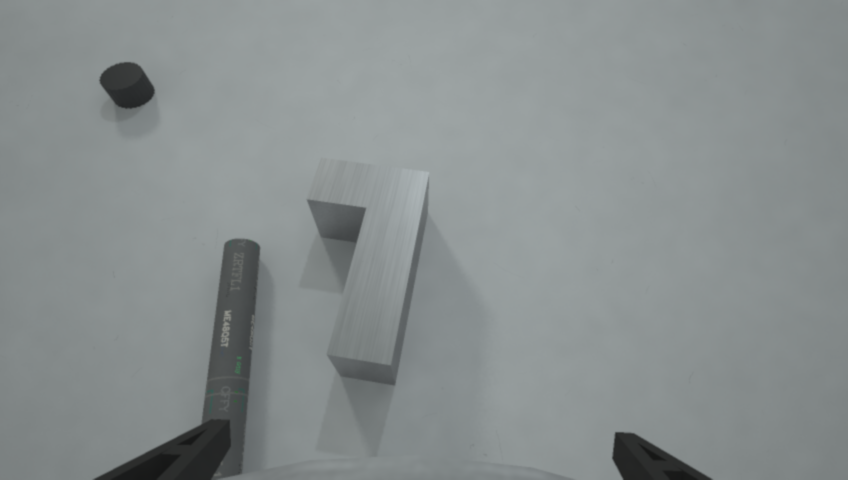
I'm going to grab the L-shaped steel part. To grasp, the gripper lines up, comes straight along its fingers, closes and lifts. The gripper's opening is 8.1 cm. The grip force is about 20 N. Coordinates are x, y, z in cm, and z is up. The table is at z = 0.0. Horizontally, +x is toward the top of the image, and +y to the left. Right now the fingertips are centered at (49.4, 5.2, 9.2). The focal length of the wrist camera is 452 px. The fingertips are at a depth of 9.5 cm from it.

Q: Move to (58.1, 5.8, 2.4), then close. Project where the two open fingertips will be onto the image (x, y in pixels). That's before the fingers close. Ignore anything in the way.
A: (314, 238) and (499, 243)

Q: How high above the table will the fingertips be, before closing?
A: 2.4 cm

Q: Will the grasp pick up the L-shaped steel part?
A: Yes.

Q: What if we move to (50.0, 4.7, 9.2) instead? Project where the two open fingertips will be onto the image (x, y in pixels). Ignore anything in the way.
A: (259, 400) and (629, 412)
